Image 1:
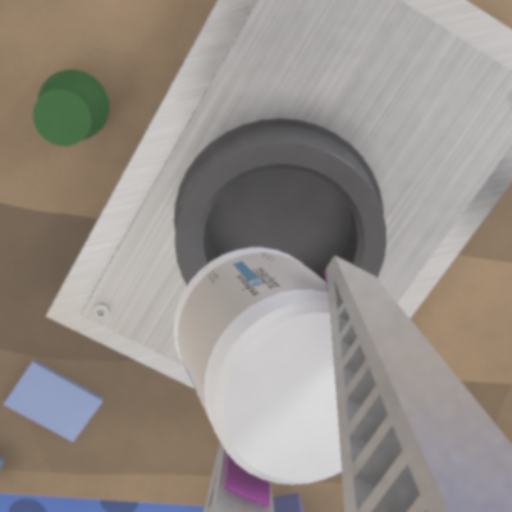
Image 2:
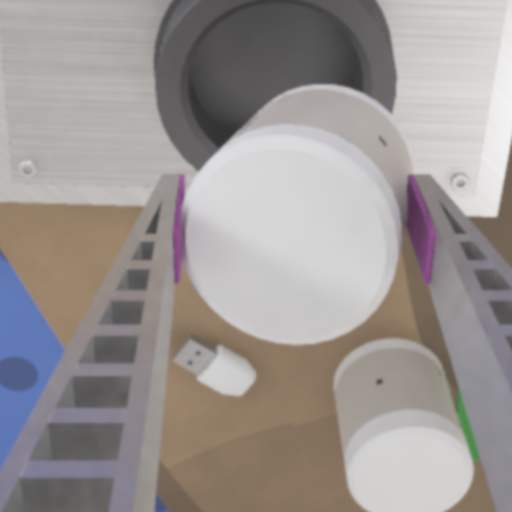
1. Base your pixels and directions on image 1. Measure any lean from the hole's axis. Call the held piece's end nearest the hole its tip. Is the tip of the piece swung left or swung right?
It's swung left.
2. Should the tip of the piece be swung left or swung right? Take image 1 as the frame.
It should be swung right.
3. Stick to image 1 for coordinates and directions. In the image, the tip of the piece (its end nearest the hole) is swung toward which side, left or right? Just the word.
left
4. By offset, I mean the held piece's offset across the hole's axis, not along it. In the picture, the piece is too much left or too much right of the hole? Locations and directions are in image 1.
Too much left
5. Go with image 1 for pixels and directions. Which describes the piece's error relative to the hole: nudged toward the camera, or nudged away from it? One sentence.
It's nudged away from the camera.
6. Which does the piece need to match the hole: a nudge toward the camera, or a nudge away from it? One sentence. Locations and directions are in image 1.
It needs a nudge toward the camera.
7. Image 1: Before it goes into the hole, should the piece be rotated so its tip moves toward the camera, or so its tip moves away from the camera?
It should be rotated so its tip moves toward the camera.
